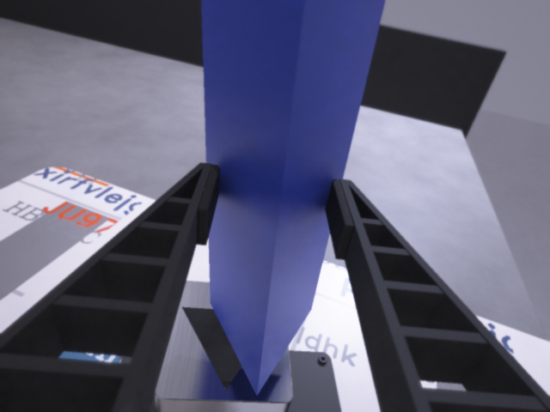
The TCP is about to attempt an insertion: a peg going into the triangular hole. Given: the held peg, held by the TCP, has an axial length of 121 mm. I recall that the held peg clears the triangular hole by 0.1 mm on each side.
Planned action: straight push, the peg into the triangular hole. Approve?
Not yet. Swing the peg's upper end 4 degrees right and 4 degrees farther from the camera, pivoting on its tip. Twist it 3 degrees counterclockwise, as seen from its upper end. Move the peg 11.8 mm left and 6.0 mm farther from the camera. Then slide it straight in.
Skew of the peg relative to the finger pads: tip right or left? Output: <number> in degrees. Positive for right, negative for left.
3
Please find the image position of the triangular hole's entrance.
(228, 333)
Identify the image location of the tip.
(259, 332)
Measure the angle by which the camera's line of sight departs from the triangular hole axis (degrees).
37 degrees
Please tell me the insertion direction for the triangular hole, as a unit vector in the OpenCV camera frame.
[-0.16, 0.82, 0.55]
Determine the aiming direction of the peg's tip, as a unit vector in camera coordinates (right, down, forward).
[-0.09, 0.79, 0.61]
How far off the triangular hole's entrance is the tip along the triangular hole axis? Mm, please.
11.8 mm
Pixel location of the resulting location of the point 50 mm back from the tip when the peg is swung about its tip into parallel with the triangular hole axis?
(282, 227)
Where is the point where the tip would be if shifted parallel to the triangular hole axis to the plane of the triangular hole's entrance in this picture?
(255, 351)
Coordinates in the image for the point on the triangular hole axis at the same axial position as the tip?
(231, 314)
